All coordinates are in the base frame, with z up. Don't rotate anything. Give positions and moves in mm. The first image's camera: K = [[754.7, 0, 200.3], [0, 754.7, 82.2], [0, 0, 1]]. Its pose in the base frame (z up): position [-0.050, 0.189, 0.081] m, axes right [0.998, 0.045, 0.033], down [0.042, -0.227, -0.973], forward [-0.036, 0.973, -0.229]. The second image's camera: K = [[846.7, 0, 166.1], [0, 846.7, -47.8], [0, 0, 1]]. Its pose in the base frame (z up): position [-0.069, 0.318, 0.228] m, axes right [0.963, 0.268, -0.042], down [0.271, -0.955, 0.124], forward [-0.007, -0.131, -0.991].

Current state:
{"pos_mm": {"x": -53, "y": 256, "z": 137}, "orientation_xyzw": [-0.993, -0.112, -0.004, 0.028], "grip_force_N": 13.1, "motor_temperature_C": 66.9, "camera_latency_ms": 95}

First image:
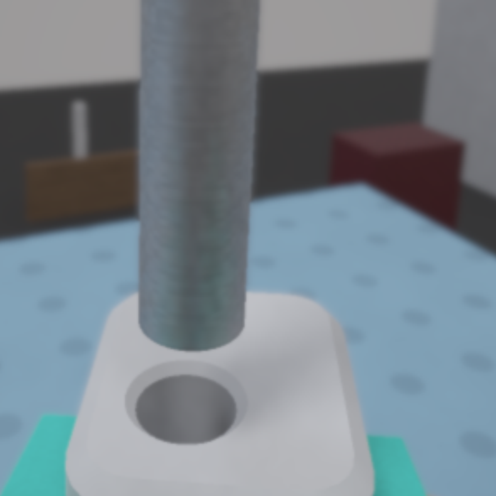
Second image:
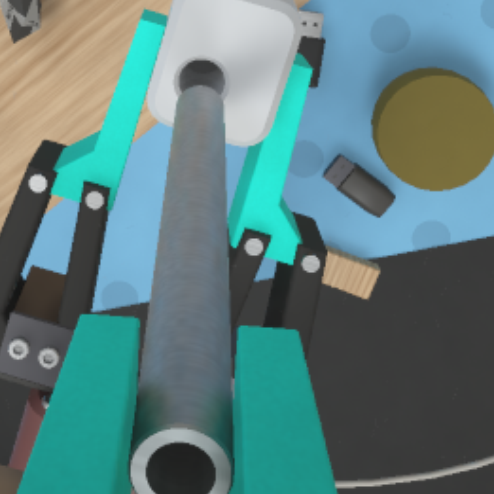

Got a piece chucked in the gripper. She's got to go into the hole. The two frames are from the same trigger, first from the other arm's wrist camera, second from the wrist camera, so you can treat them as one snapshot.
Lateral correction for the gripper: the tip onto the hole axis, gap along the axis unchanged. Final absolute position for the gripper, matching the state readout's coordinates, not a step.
{"x": -53, "y": 258, "z": 137}

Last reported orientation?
[-0.993, -0.112, -0.004, 0.028]
